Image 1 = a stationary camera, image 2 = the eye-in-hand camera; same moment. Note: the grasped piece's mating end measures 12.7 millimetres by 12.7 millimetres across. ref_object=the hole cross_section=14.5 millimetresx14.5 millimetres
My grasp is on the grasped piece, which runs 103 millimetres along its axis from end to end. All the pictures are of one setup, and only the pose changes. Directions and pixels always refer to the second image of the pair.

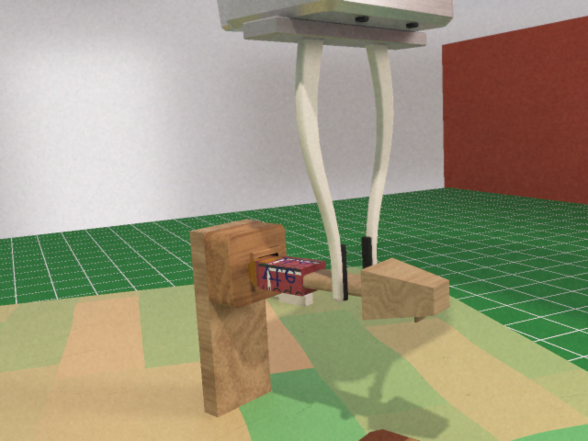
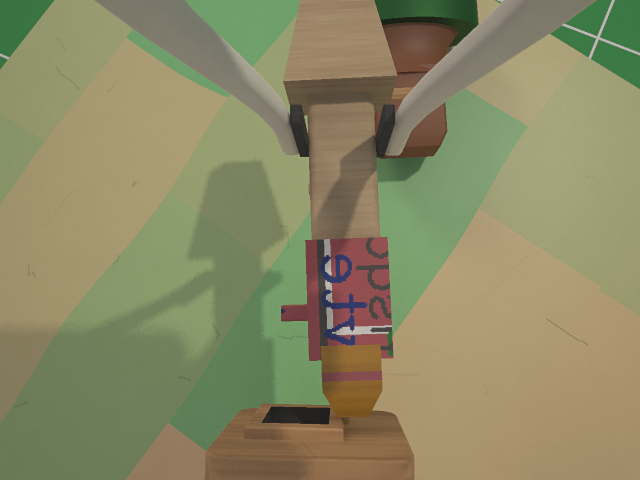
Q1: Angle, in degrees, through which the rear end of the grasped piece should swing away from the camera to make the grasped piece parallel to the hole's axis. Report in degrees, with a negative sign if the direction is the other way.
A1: 0
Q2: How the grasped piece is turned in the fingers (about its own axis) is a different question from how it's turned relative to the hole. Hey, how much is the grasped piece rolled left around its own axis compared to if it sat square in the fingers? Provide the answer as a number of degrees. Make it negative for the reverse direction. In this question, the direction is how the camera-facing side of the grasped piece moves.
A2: 0
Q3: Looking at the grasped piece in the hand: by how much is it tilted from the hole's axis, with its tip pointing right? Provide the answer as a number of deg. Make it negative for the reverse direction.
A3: 3
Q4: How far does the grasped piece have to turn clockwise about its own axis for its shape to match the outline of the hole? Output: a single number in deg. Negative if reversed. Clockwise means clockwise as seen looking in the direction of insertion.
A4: 0
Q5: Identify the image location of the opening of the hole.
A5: (298, 414)
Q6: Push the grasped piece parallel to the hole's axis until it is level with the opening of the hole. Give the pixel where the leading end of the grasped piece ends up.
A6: (352, 419)

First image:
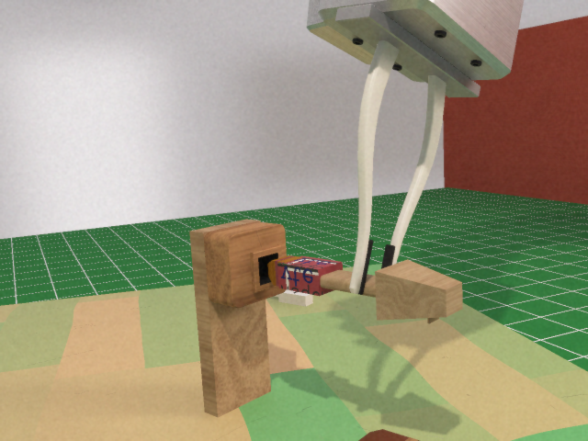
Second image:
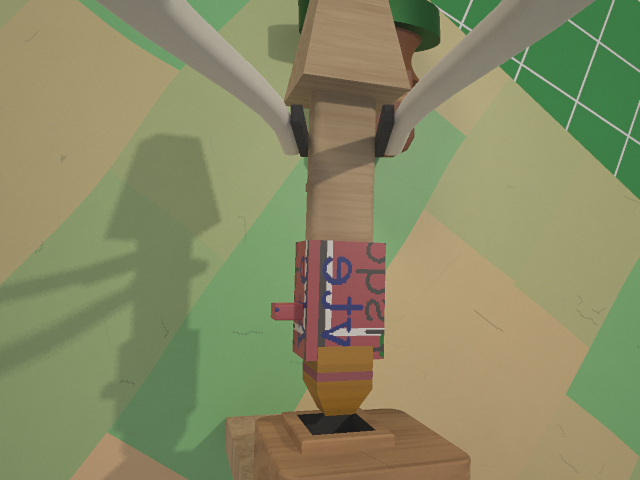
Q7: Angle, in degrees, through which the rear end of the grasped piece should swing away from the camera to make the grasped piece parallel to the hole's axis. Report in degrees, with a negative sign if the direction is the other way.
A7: 0
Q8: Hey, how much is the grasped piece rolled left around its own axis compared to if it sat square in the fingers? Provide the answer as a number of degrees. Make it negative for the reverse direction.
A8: -19
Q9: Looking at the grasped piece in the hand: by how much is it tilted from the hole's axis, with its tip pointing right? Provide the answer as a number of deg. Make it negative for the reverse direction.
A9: 0
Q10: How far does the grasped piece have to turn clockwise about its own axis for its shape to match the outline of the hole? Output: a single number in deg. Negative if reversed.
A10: 0
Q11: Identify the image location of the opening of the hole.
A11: (334, 422)
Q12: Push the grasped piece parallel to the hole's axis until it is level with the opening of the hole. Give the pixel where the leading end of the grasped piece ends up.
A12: (334, 422)

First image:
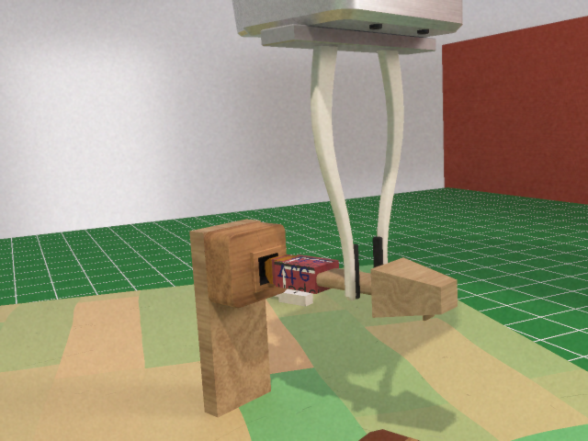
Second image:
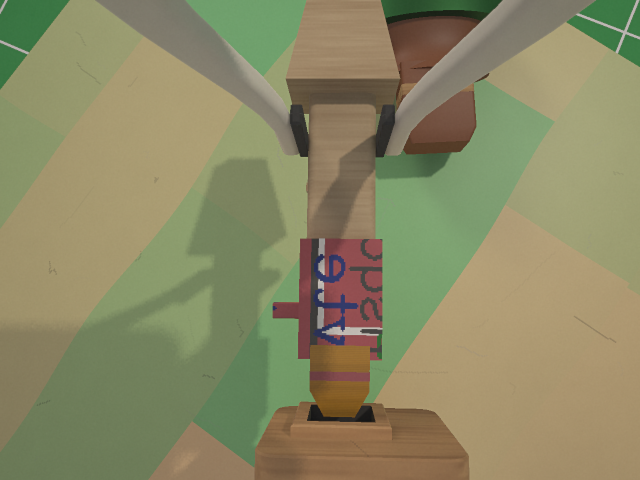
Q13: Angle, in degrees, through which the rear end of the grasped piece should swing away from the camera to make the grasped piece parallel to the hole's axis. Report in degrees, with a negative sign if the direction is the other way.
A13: 0
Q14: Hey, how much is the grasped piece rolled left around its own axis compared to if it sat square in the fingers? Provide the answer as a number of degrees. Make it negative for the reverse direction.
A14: 0
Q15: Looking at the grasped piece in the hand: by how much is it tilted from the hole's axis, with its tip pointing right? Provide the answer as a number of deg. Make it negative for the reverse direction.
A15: 0
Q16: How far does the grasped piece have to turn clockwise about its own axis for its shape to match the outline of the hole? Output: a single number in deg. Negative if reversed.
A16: 0
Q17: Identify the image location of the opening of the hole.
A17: (341, 412)
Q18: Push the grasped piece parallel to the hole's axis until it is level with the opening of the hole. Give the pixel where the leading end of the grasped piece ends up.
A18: (339, 413)

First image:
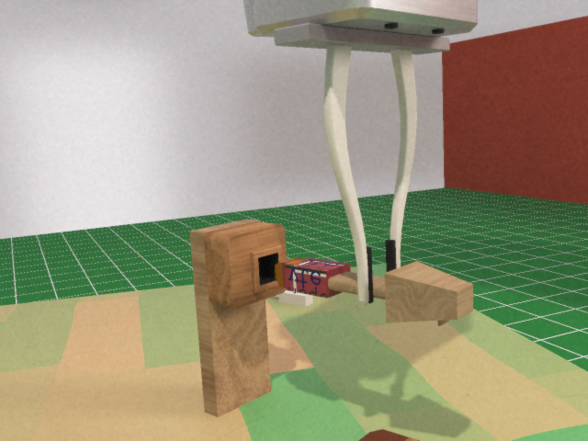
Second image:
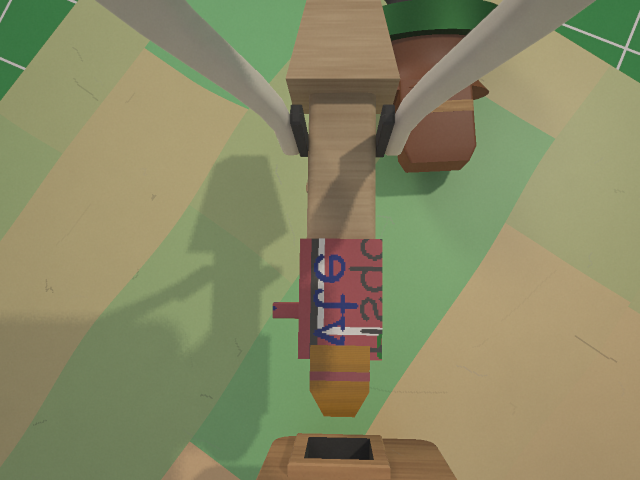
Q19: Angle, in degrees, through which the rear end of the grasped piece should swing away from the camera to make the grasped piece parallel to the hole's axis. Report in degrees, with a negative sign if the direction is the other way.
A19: 0
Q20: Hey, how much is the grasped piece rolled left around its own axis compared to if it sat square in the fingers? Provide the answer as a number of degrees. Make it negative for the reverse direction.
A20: 0
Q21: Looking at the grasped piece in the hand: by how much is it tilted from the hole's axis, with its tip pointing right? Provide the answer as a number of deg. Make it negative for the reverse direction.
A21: 0
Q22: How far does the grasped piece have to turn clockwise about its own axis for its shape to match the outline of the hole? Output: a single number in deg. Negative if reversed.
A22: 0
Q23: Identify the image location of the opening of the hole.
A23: (338, 447)
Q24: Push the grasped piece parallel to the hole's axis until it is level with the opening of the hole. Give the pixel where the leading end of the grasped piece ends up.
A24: (338, 447)

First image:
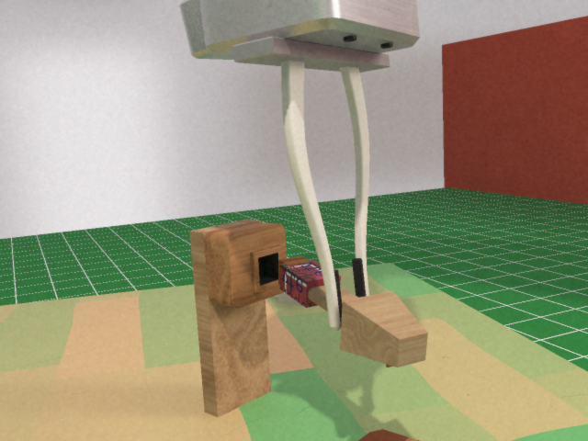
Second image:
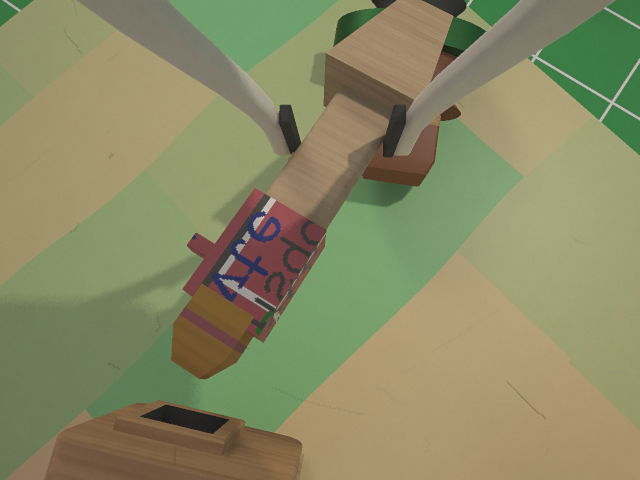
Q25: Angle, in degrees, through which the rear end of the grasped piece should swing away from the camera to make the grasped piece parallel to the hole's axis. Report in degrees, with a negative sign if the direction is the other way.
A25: -3
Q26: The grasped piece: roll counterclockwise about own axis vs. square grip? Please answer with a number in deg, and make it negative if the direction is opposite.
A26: 4
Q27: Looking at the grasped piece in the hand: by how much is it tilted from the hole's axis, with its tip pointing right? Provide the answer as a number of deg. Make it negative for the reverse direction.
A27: -20
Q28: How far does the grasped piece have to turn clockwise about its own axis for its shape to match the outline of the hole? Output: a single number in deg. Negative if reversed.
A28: 0
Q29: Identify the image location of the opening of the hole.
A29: (187, 418)
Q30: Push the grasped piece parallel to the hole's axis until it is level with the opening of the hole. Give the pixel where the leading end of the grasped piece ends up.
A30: (176, 418)

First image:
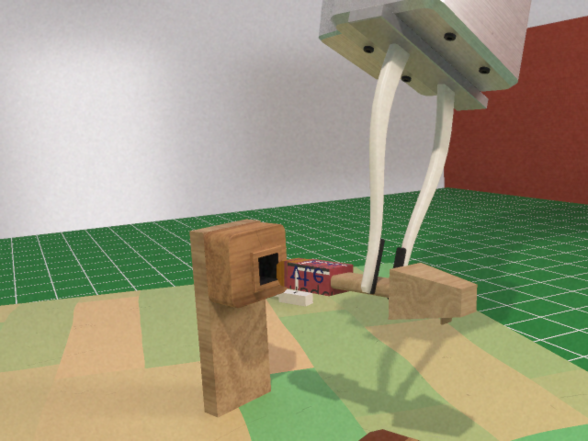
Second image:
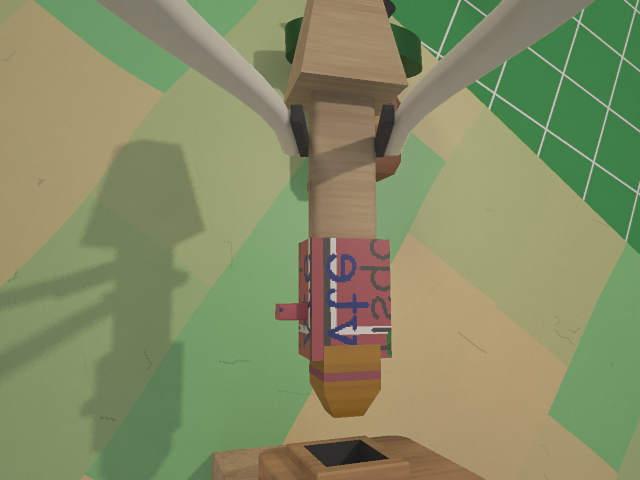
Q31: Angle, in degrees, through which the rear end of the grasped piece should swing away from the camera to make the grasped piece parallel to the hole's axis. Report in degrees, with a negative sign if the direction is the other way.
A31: 0
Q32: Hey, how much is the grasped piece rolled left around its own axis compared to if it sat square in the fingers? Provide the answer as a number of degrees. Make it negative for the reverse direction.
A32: -18
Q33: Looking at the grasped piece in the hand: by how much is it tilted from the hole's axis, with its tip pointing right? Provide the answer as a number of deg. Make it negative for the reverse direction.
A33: 1
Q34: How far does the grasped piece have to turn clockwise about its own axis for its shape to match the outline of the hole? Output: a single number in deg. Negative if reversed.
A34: -5
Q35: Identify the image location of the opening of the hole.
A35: (344, 452)
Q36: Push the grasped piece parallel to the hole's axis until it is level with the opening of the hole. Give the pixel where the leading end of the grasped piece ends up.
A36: (343, 452)
